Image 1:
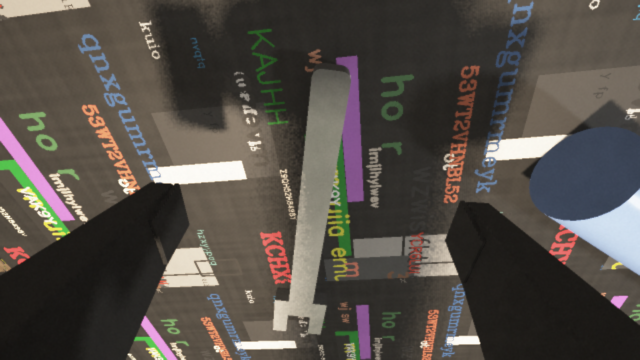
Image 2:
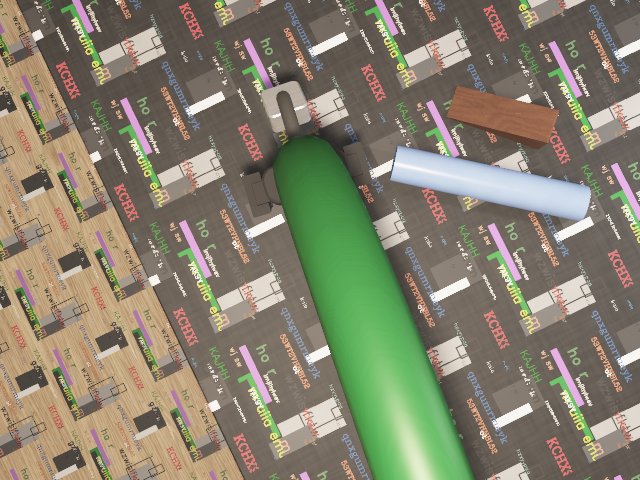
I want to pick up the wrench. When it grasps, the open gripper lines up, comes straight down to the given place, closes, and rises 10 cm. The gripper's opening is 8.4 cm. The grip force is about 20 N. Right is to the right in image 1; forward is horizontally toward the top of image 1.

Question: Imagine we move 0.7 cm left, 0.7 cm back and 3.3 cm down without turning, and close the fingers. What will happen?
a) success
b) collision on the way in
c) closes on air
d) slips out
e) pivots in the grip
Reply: c

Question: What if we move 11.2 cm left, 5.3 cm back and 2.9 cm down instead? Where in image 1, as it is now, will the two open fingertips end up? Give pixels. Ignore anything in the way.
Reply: (9, 245) and (179, 256)

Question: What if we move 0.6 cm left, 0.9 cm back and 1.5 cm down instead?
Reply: (191, 197) and (417, 211)
